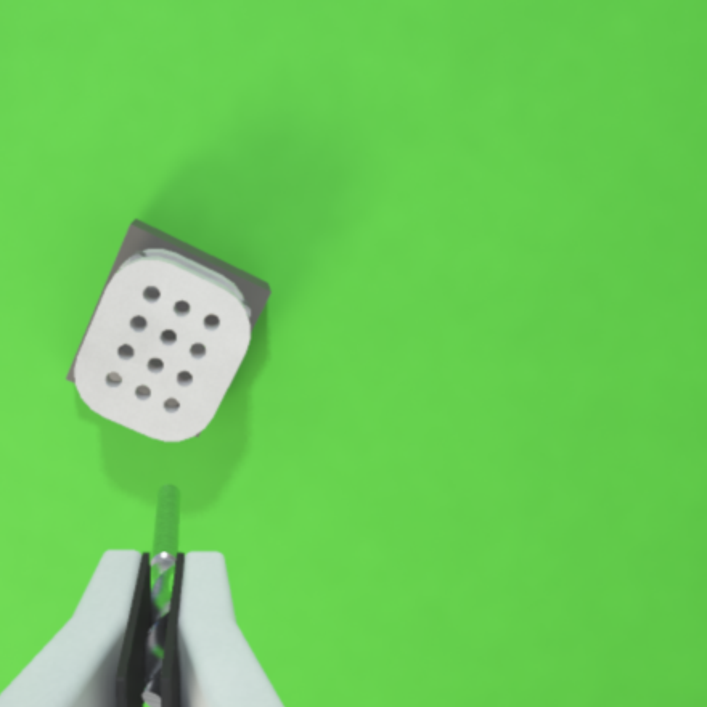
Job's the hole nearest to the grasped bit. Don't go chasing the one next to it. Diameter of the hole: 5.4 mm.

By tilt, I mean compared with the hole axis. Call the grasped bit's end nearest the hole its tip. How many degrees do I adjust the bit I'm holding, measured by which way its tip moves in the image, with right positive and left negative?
2°

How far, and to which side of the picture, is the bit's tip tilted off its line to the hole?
2° to the left

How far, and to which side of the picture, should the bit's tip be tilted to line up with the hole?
2° to the right

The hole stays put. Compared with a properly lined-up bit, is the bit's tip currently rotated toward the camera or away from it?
The tip is rotated 2° toward the camera.

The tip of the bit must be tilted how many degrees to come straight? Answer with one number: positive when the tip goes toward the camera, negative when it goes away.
-2°
